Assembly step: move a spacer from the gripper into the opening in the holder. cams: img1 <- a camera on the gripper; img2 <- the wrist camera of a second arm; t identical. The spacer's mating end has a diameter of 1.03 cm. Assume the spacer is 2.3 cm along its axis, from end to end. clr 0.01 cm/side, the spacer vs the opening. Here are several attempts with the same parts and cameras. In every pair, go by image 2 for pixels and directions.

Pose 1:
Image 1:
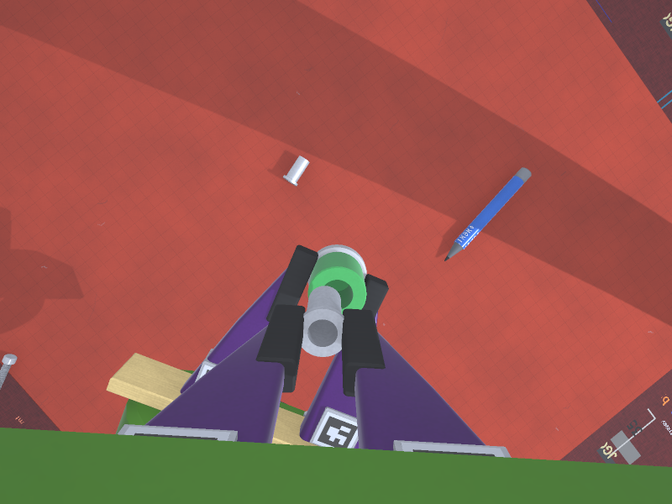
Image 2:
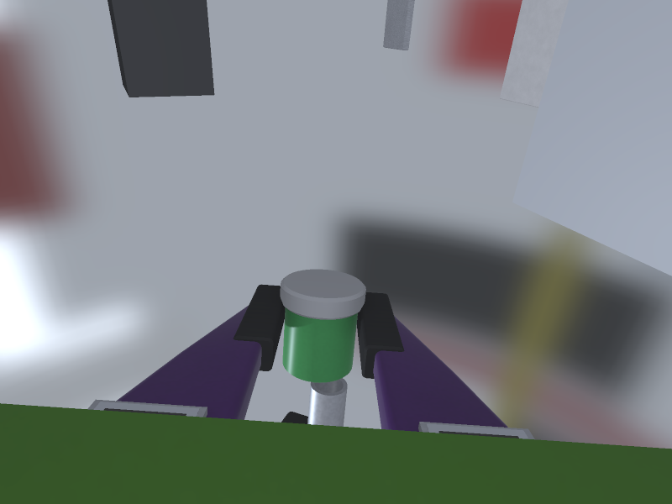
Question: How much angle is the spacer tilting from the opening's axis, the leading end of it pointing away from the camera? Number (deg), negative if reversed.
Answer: -0.2

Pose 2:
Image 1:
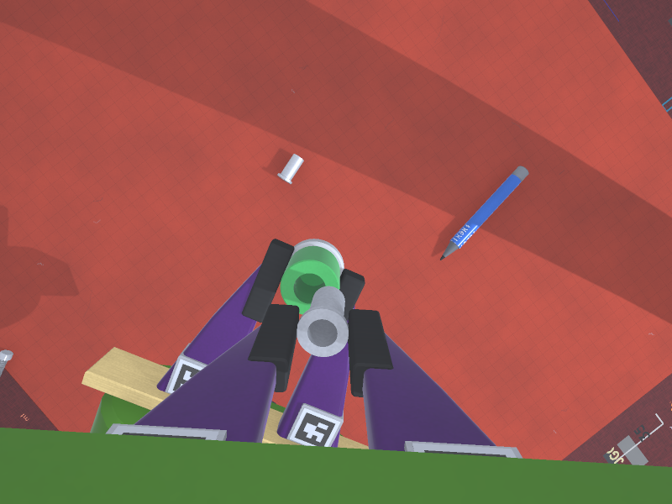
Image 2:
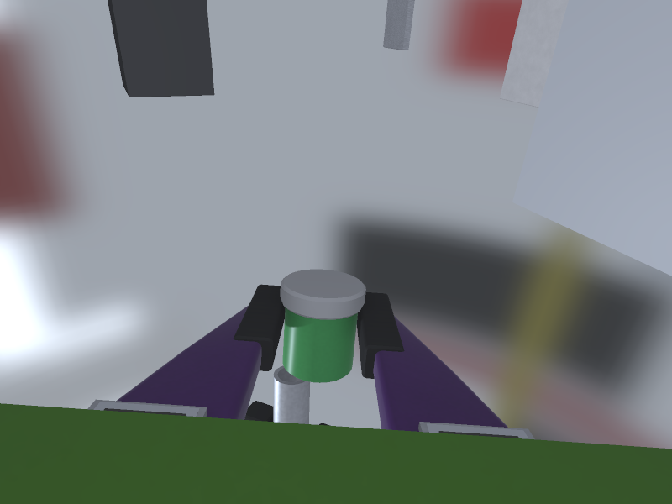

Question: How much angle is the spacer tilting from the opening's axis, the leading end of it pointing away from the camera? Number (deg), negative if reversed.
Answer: 0.8
